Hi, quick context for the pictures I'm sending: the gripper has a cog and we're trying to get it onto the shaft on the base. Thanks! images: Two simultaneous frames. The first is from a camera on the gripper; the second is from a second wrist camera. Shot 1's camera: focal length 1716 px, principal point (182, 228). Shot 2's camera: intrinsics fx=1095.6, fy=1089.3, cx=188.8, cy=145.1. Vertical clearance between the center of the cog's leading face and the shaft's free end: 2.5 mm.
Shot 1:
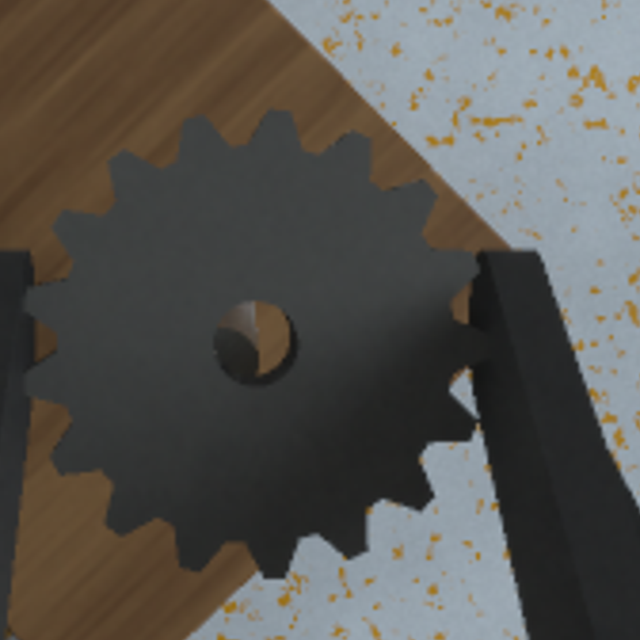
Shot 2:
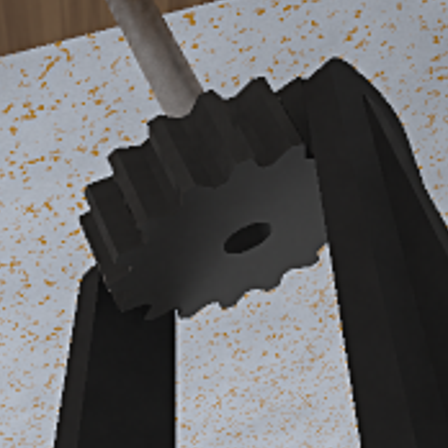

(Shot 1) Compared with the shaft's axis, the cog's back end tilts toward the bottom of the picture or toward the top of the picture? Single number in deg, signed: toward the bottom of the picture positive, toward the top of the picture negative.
-3

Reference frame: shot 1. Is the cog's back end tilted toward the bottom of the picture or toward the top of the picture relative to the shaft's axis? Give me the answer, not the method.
up

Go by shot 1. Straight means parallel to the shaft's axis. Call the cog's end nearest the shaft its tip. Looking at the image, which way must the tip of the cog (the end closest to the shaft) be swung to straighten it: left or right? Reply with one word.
right

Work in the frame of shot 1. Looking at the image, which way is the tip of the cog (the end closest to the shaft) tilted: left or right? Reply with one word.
left

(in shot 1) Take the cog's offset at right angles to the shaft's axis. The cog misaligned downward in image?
No
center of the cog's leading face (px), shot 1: (250, 335)
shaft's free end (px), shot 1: (223, 362)
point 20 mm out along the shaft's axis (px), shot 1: (221, 395)
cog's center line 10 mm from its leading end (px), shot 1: (255, 343)
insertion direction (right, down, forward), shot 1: [0.03, -0.06, 1.00]
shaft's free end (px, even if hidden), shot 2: (206, 144)
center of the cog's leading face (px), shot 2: (213, 173)
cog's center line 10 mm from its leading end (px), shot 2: (242, 228)
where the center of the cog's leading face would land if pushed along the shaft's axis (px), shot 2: (207, 160)
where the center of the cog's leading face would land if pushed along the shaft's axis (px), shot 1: (250, 332)

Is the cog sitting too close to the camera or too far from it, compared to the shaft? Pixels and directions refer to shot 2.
Too far

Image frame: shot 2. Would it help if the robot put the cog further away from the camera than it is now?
No
